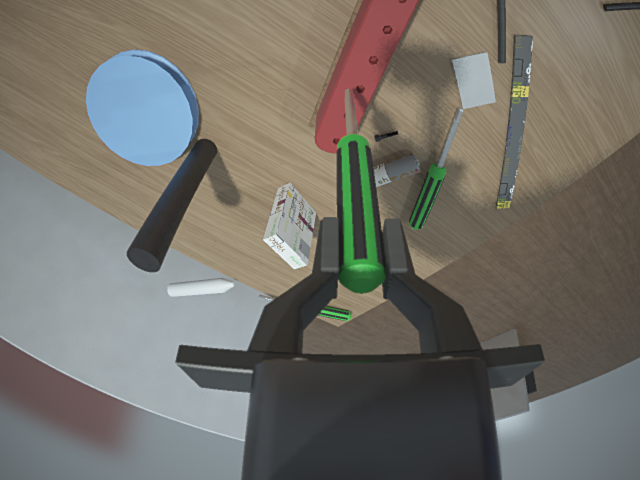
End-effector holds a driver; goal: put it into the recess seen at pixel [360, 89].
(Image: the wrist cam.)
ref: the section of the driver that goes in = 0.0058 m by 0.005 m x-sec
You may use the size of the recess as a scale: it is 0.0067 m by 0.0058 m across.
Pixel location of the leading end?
(348, 92)
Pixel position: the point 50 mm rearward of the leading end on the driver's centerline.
(352, 133)
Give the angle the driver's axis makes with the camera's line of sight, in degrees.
25°
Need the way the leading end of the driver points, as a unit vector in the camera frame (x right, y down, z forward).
[0.03, -0.76, 0.65]
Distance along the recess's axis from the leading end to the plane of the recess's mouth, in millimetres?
25.9 mm
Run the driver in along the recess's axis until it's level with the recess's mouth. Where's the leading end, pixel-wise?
(347, 76)
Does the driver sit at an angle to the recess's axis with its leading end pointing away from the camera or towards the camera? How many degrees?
0°
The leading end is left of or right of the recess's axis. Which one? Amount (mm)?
Left, 7.8 mm
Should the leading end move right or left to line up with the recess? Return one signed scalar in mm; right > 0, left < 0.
7.8
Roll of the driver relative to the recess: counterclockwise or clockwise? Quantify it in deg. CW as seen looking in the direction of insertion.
Hard to tell from this view: probably between 12° counterclockwise and 44° counterclockwise. A closer look or another angle would help.
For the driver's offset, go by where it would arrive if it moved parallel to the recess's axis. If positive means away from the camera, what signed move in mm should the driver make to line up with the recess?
+10.7 mm
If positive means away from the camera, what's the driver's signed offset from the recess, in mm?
-10.7 mm
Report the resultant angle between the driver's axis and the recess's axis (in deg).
0°
